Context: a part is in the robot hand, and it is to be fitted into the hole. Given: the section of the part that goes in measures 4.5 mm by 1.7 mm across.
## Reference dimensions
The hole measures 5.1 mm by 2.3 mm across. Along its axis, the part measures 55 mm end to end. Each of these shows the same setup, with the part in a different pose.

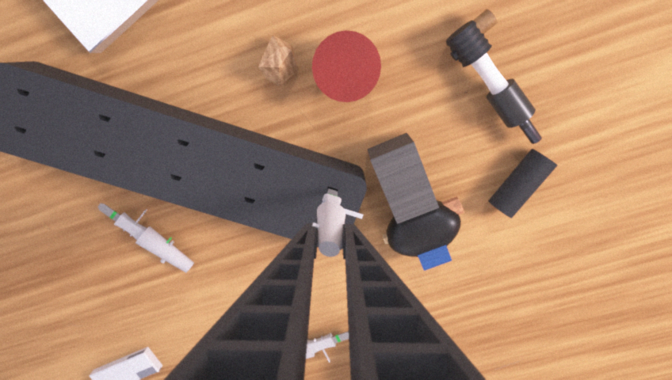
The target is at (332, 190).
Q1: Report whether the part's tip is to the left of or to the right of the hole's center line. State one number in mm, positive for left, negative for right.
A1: -0.1
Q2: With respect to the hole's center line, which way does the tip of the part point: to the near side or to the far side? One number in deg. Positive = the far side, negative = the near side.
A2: 0

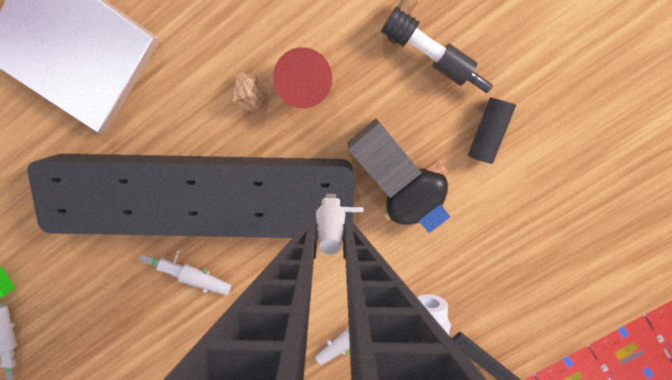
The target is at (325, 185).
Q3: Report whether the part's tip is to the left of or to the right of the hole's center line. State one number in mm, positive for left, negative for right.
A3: -3.1
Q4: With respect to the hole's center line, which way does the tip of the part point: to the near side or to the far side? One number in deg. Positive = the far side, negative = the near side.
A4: 0

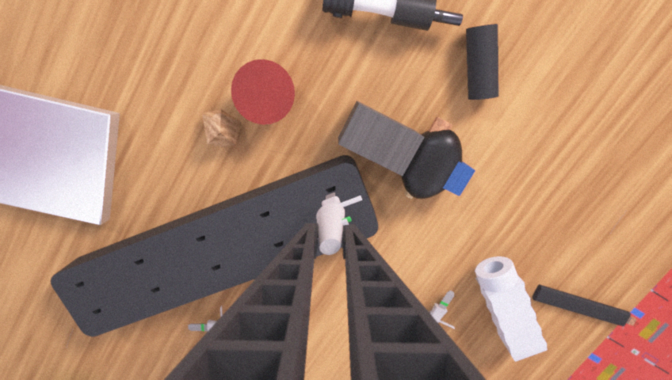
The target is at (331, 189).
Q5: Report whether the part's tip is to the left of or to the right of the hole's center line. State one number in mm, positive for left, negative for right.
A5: 0.0
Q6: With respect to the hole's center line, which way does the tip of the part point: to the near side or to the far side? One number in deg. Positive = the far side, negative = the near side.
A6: 0

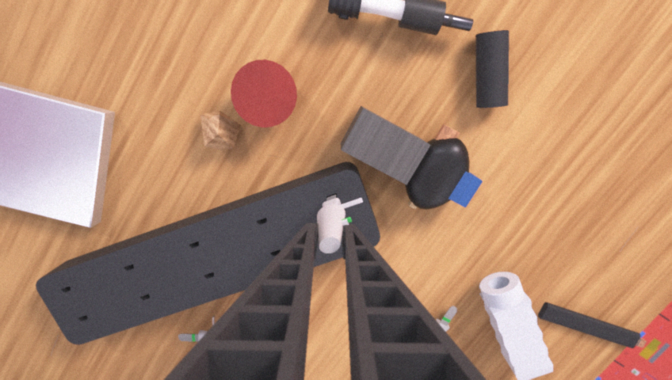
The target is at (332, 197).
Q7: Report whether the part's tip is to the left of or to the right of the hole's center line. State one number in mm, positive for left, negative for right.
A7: 0.0
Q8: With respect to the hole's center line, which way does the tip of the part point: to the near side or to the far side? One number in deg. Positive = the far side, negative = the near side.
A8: 0

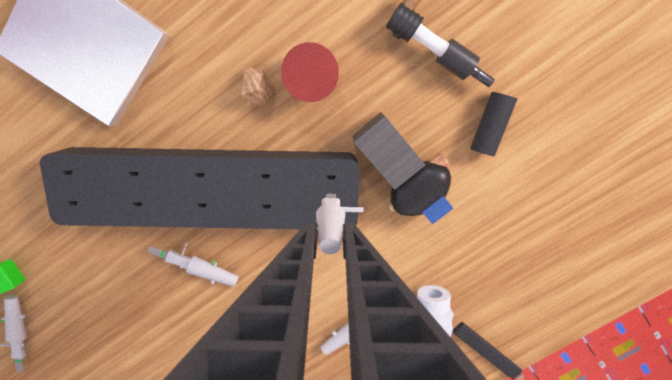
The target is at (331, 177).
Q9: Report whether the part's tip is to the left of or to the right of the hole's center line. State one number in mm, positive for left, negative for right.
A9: 0.0
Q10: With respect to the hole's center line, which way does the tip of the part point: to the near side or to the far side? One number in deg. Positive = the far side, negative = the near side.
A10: 0

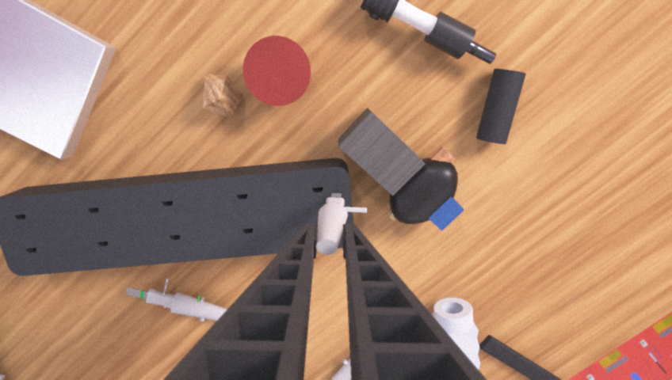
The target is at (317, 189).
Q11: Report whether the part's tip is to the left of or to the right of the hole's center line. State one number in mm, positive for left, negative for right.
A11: -8.7
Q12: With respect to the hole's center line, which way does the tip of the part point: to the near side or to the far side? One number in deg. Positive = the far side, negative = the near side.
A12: -1

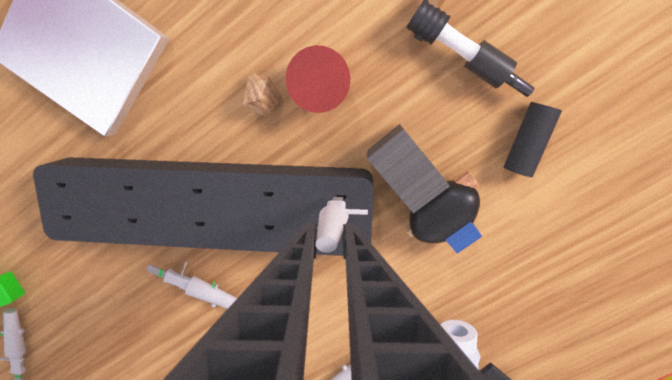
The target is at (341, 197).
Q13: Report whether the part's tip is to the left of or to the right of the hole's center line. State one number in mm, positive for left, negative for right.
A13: 1.2
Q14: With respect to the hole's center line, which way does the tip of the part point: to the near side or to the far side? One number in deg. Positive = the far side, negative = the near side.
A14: 2

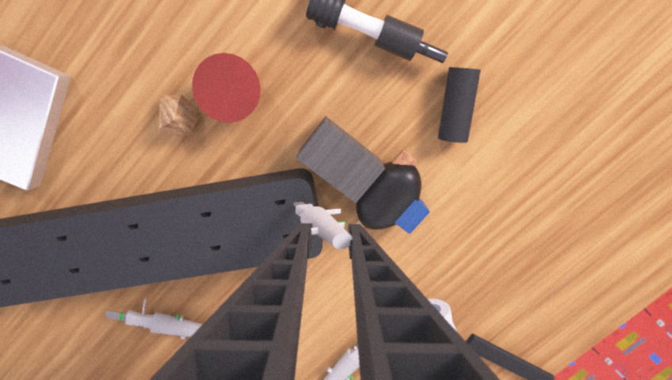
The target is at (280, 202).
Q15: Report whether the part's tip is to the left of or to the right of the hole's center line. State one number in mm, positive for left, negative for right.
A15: -7.2
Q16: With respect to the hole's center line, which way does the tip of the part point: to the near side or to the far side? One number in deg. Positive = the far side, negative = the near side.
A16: 12
